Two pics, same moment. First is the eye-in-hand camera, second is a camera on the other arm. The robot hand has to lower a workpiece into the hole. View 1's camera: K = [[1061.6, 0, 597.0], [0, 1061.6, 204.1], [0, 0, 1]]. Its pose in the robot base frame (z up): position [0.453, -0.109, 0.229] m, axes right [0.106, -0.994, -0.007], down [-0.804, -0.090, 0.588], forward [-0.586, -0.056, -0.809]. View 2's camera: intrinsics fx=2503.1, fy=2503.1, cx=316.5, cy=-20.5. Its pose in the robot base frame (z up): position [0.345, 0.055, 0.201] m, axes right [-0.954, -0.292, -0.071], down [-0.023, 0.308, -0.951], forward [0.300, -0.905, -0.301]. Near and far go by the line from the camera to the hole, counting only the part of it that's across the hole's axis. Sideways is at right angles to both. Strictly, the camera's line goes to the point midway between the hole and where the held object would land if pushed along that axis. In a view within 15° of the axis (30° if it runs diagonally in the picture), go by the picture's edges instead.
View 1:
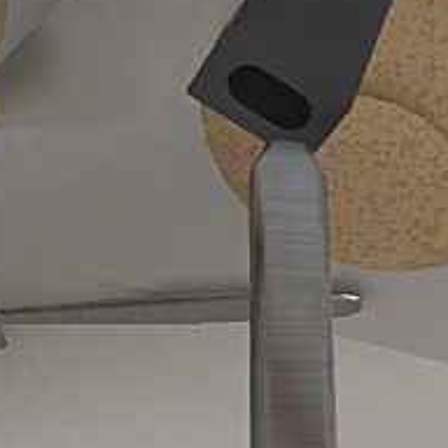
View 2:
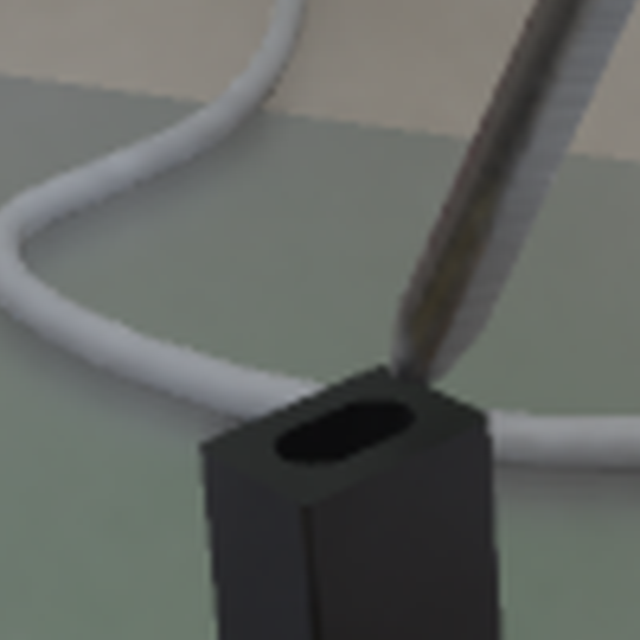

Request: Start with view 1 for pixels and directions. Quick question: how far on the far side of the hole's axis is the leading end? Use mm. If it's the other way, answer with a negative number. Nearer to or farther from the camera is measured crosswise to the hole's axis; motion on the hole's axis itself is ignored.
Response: 3
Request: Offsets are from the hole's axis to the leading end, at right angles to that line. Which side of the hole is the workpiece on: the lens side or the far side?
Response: the far side
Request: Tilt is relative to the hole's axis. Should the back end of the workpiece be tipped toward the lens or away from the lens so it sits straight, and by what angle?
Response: Toward the lens, 18°
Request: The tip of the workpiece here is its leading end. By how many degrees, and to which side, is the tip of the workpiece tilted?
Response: 21° to the left
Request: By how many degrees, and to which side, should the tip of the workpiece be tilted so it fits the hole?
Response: 21° to the right
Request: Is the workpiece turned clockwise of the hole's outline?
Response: No.
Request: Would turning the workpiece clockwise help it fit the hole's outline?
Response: Yes.
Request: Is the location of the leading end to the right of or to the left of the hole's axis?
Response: Right
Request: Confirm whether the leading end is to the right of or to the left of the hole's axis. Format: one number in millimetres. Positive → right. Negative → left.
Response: 4
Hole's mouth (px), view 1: (269, 98)
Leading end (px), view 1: (287, 146)
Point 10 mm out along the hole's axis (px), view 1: (244, 147)
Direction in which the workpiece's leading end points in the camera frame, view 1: [-0.16, -0.87, 0.47]
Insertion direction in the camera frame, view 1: [0.01, -0.59, 0.81]
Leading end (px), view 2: (416, 373)
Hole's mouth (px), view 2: (345, 431)
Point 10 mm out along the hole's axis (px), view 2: (334, 284)
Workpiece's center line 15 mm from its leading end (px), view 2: (513, 160)
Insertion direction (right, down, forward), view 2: [0.07, 0.95, 0.30]
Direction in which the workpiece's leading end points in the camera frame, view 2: [-0.39, 0.90, 0.20]
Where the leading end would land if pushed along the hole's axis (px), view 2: (419, 418)
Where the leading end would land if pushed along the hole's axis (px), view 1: (293, 131)
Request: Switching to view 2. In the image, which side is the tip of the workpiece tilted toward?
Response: Left
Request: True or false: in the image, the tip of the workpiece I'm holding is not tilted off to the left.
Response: False
